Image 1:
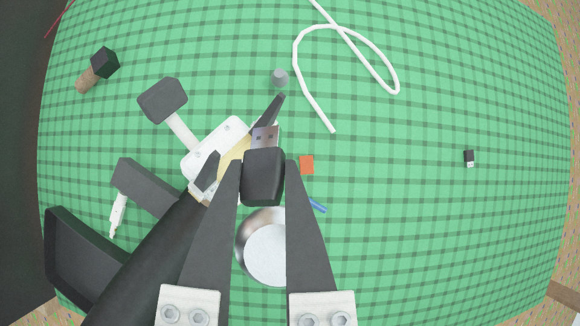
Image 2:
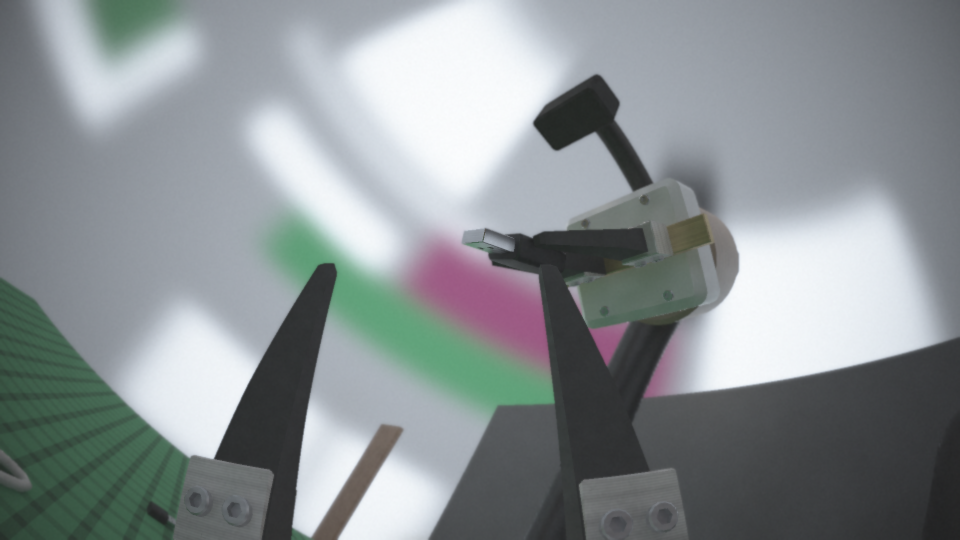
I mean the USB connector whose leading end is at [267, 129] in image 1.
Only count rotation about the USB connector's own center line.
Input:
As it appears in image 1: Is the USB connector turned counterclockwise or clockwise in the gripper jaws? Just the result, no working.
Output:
counterclockwise
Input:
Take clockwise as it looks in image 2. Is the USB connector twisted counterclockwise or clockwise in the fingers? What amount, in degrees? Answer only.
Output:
17 degrees clockwise
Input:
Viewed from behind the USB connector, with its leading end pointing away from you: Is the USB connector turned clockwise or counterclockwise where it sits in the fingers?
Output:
counterclockwise
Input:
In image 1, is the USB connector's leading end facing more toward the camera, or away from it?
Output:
away
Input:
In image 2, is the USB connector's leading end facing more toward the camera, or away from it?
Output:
toward
